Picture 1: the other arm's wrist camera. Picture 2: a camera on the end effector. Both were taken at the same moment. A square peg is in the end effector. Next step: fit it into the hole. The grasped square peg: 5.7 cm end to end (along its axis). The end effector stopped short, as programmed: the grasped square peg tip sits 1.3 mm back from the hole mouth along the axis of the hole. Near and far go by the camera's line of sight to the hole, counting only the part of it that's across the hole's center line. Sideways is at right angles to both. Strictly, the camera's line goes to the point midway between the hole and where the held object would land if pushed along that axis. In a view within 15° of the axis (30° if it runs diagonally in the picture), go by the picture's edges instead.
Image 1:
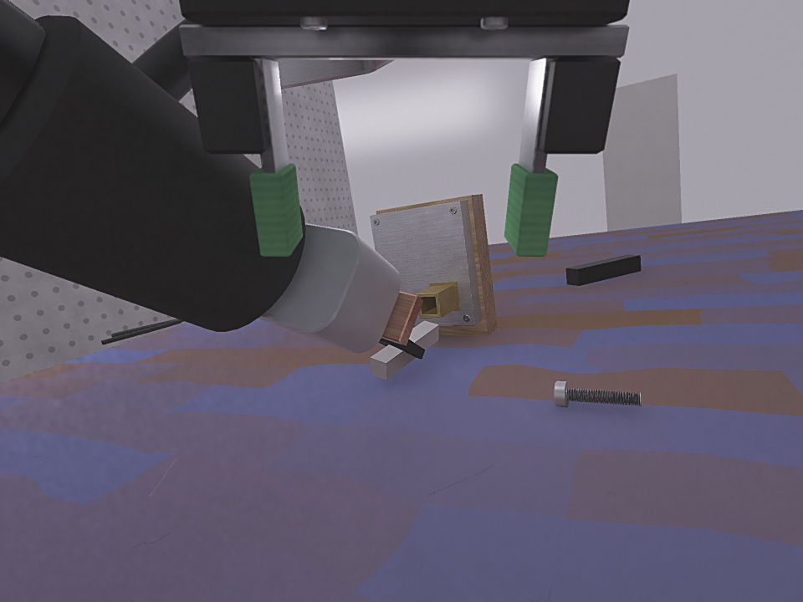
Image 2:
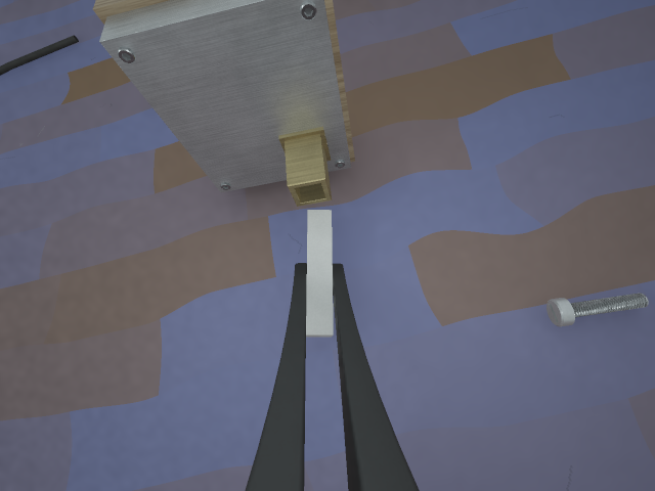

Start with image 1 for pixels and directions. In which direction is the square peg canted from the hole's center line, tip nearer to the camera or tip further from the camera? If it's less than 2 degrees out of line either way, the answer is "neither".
nearer
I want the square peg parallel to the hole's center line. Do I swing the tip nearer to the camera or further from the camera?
further
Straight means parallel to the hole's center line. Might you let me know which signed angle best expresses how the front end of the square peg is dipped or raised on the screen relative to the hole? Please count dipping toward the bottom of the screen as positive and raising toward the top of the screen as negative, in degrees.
-2°
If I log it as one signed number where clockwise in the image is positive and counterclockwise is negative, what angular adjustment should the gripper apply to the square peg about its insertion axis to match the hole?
-13°
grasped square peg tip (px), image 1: (431, 330)
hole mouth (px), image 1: (428, 305)
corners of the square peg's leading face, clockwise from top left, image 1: (424, 320), (438, 324), (438, 340), (424, 335)
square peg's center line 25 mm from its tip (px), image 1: (410, 345)
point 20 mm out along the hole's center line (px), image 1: (413, 313)
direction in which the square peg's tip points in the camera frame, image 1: [0.58, -0.33, 0.75]
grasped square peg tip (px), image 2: (319, 214)
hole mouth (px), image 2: (310, 193)
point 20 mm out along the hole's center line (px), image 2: (314, 233)
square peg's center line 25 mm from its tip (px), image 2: (319, 264)
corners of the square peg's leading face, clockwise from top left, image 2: (307, 209), (331, 209), (329, 219), (307, 219)
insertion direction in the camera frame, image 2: [-0.10, -0.90, 0.43]
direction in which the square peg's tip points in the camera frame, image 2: [-0.01, -0.95, 0.33]
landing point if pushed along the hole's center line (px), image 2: (318, 212)
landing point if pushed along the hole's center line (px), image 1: (432, 329)
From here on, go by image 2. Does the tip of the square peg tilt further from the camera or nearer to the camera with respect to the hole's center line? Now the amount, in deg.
7 degrees nearer
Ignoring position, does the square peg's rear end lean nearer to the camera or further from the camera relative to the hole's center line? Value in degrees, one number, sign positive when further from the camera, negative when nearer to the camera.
7
